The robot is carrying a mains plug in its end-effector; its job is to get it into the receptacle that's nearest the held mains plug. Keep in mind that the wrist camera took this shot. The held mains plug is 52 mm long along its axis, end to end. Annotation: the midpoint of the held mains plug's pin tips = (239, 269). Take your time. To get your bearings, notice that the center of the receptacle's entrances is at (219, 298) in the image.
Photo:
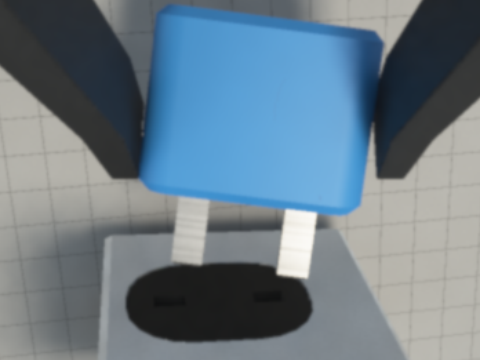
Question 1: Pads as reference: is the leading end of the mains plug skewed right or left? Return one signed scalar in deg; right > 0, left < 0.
-7

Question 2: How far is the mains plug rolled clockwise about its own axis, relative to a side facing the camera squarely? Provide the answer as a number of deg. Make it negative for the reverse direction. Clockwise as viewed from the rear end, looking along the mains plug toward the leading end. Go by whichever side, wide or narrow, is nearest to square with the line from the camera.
-1

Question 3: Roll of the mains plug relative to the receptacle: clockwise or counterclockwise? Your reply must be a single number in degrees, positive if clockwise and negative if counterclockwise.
9

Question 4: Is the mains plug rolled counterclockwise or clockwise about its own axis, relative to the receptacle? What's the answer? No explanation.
clockwise

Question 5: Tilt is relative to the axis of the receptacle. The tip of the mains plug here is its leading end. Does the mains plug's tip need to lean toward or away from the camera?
It needs to lean away from the camera.

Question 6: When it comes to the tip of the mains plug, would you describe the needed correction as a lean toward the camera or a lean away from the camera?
Away

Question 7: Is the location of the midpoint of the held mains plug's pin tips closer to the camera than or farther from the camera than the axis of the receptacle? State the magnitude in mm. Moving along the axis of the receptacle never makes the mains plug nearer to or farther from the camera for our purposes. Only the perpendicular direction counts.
closer, 6 mm

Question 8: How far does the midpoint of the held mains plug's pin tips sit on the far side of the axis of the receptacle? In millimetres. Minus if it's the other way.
-6

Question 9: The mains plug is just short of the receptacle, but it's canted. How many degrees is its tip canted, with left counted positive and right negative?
+5°

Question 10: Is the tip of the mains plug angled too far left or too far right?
Too far left

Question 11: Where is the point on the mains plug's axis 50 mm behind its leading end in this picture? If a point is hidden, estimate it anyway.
(270, 29)

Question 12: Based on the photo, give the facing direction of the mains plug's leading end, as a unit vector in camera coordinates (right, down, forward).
[-0.13, 0.98, 0.12]

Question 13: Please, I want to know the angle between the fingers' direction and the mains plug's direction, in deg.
60°

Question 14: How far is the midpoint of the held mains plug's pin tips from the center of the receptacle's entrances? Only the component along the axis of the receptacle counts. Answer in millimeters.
11 mm

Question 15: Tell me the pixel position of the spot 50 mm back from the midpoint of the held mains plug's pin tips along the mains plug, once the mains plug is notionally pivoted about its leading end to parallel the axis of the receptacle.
(248, 34)

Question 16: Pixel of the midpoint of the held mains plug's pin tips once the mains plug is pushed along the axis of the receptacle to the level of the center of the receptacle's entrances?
(237, 314)
